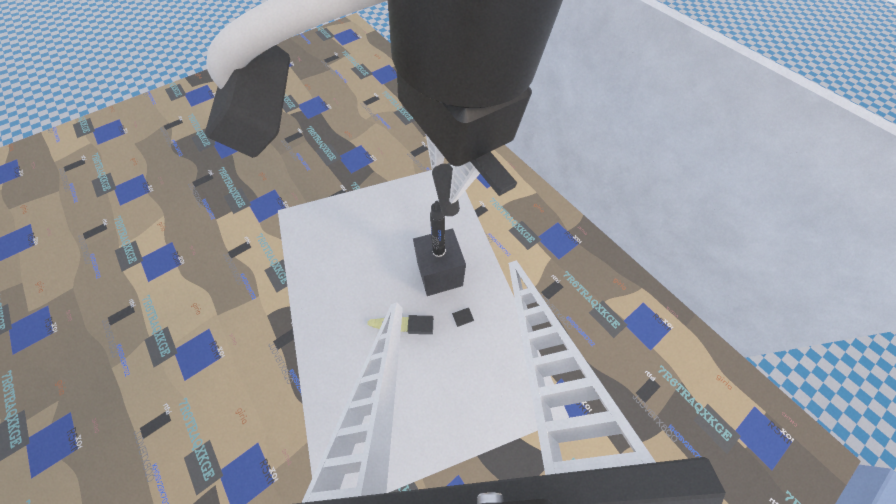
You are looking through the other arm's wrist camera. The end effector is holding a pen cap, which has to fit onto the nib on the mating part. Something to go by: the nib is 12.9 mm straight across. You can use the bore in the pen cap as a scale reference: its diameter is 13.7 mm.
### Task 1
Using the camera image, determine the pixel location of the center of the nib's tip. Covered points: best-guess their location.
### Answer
[436, 202]
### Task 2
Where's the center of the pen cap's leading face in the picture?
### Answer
[450, 209]
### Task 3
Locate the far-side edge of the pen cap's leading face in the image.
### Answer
[450, 201]
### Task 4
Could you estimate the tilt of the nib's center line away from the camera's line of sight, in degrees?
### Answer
36°
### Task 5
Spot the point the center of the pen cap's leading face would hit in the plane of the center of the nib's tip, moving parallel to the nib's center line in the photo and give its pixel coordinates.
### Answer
[450, 210]
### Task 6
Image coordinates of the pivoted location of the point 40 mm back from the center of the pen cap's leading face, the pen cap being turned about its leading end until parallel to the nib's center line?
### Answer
[451, 180]
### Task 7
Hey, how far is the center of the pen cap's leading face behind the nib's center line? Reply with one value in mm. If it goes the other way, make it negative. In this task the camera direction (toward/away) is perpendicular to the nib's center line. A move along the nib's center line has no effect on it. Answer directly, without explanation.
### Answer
-8.7
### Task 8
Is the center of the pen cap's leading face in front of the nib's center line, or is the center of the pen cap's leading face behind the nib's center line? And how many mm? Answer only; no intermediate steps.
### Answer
In front, 8.7 mm
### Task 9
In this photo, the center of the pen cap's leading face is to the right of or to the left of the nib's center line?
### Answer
Right
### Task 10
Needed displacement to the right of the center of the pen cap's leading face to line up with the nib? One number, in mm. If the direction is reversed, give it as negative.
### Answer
-12.1
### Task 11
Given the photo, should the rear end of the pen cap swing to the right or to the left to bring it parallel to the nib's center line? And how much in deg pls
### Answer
Right, 8°
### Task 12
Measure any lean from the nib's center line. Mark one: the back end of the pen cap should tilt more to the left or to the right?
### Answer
right
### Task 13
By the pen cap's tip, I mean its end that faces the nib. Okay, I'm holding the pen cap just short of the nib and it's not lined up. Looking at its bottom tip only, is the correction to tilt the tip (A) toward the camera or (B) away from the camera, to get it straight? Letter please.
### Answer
B
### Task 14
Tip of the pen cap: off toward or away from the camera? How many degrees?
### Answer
Toward, 4°
